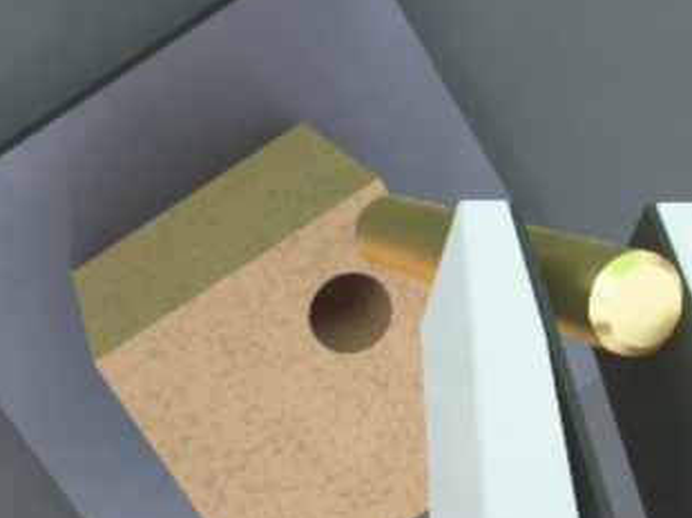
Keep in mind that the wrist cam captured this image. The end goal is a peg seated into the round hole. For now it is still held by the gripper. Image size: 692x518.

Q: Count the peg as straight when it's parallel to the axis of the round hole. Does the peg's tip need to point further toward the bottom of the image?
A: No
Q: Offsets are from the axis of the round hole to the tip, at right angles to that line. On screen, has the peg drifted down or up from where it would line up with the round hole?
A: Up
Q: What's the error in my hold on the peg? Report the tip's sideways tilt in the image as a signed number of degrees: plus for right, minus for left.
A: -8°
